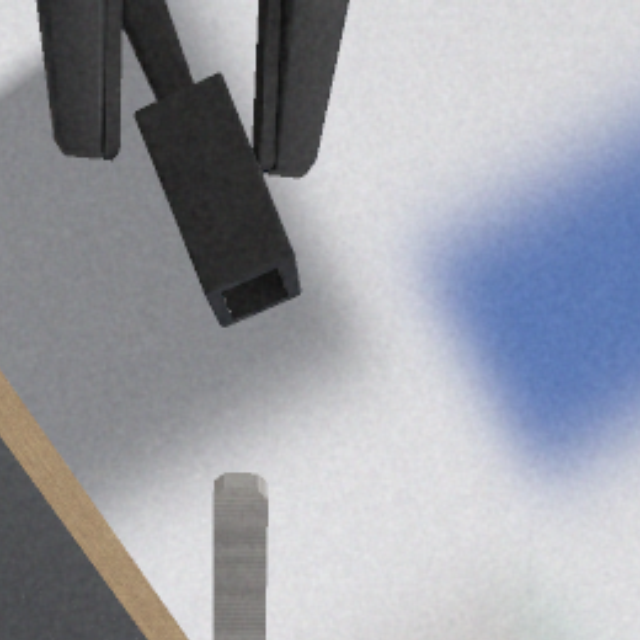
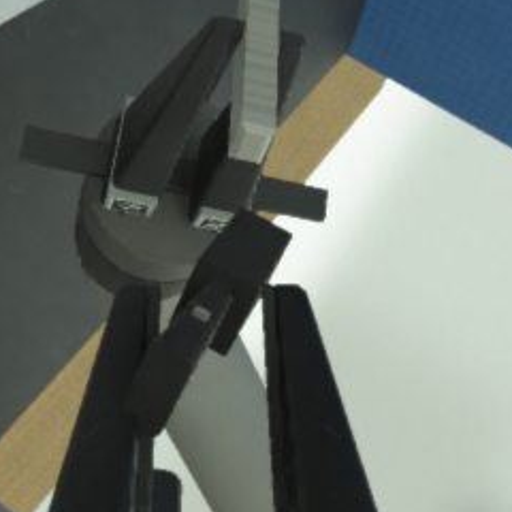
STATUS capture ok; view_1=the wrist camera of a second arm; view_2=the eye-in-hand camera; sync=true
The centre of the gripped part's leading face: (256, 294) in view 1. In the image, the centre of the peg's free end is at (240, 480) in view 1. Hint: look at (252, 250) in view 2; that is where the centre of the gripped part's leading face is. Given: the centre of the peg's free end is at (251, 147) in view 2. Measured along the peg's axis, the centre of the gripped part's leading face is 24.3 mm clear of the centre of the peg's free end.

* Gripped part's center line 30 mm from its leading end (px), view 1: (169, 76)
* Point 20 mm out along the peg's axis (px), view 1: (241, 328)
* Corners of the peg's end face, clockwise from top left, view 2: (246, 132), (267, 136), (256, 162), (235, 158)
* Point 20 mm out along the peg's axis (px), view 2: (247, 224)
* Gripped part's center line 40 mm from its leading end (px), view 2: (177, 359)
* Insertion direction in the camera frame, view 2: [0.07, -0.78, 0.62]
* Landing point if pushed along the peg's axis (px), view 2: (256, 156)
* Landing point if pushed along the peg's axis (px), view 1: (253, 485)

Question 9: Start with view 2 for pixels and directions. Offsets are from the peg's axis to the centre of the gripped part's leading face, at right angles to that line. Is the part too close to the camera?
No.

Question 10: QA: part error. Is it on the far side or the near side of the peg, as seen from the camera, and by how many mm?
Far side, 2.7 mm

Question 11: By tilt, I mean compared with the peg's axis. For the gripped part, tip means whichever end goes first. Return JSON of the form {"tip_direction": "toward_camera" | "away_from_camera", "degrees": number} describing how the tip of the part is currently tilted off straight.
{"tip_direction": "away_from_camera", "degrees": 28.4}

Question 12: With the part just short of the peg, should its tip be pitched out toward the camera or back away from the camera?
Out toward the camera

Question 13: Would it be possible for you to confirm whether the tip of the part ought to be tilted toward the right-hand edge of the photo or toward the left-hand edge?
It ought to be tilted toward the left-hand edge.

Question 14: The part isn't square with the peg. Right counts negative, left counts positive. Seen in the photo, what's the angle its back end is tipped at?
15.5°

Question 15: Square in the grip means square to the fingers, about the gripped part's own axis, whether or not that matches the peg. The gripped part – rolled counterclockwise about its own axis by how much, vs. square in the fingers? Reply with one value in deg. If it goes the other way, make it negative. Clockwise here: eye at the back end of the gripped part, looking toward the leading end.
-22.9

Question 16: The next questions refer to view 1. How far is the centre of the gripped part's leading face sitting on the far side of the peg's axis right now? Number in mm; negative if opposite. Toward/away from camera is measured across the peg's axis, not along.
-2.4

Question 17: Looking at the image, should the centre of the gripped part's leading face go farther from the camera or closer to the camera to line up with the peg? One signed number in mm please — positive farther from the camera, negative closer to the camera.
2.4
